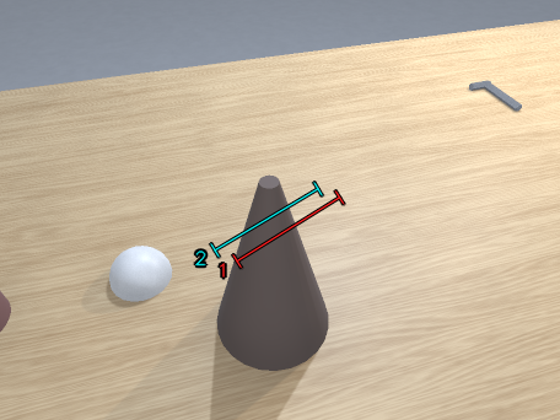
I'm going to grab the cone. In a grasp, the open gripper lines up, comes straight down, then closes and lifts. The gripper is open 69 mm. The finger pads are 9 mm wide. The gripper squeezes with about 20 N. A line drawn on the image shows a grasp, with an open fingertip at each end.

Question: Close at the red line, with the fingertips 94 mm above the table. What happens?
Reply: A finger catches its edge, and pushes it aside.
